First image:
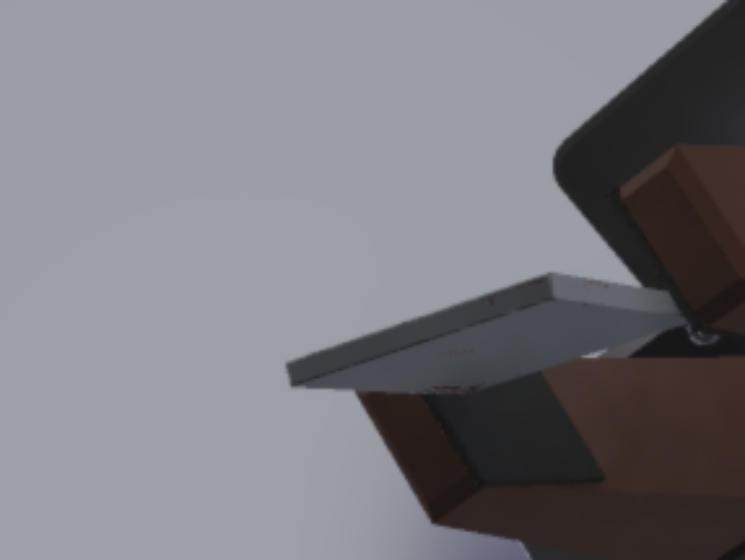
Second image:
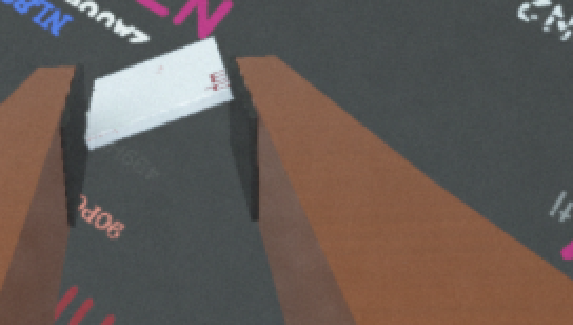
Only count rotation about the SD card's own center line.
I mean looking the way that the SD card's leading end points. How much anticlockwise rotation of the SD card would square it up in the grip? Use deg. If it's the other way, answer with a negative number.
-18
